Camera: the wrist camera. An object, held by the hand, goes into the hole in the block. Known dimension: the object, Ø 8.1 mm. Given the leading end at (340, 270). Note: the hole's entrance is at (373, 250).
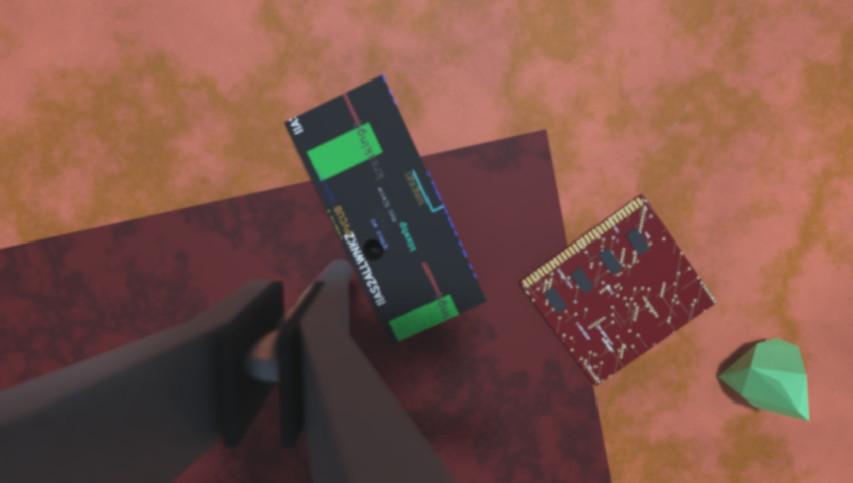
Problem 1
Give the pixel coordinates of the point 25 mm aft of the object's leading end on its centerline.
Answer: (327, 287)
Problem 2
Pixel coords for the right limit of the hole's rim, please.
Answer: (384, 250)
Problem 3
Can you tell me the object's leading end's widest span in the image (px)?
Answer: 21
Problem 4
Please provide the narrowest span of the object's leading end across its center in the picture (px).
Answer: 20
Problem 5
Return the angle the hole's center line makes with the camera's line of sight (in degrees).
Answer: 10
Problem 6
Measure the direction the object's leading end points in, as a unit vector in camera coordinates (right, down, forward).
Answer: [0.00, -0.13, 0.99]
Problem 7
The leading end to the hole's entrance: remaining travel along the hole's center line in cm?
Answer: Can't tell exactly when looking along the axis: probably 2.00 to 4.20 cm. A side view would help.
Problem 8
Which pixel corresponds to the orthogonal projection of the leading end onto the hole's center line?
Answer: (363, 268)
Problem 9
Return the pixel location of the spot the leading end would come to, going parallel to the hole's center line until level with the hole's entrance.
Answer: (354, 252)
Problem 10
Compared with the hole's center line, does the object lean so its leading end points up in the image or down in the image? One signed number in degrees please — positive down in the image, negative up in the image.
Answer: 0
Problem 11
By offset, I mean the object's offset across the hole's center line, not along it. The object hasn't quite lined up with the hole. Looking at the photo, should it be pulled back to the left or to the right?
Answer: It should be pulled back to the right.
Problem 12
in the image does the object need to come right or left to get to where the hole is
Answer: right
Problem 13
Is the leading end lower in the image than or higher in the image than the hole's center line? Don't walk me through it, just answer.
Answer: lower
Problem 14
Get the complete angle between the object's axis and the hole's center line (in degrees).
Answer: 0
